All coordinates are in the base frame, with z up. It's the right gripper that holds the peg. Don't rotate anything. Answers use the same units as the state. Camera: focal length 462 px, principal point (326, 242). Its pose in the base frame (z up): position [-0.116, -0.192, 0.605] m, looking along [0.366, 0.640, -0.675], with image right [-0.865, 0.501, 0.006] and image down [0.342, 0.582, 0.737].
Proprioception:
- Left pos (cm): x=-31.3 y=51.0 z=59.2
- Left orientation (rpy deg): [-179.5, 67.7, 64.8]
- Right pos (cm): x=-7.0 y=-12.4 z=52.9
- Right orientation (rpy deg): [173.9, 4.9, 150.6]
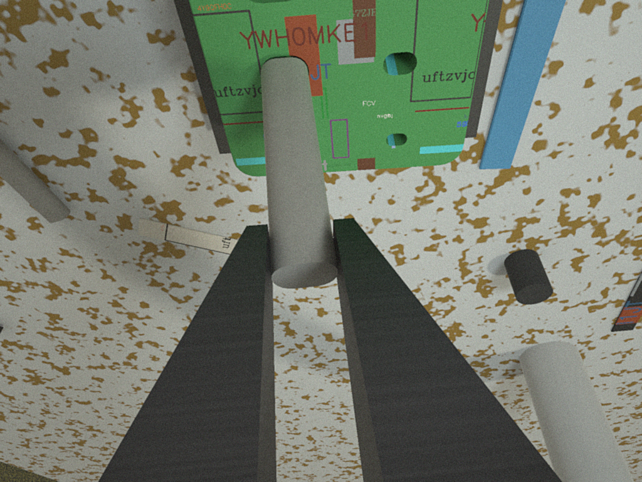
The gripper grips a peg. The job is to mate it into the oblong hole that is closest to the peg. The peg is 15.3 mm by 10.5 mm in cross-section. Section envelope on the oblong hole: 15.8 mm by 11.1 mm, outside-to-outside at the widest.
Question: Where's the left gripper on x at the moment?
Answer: -31.3 cm
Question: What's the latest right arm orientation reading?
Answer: [173.9, 4.9, 150.6]
